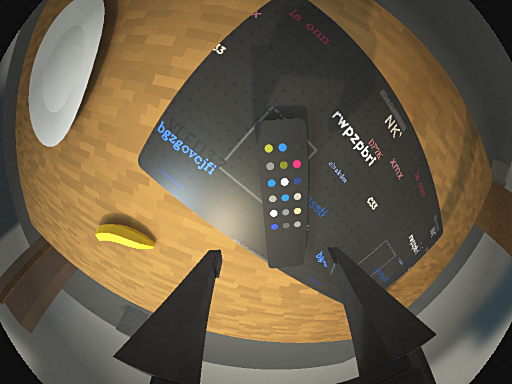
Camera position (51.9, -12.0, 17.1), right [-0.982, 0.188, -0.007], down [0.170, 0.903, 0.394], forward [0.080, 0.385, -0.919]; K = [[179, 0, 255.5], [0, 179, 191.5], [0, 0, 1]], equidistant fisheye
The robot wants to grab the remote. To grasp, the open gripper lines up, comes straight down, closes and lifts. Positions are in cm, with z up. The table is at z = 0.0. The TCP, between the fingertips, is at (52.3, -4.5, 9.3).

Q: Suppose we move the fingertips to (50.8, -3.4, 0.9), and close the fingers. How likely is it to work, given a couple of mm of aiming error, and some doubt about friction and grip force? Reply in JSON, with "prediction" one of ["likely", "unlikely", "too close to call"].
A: {"prediction": "likely"}

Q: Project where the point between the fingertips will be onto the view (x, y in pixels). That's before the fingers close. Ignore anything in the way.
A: (284, 203)
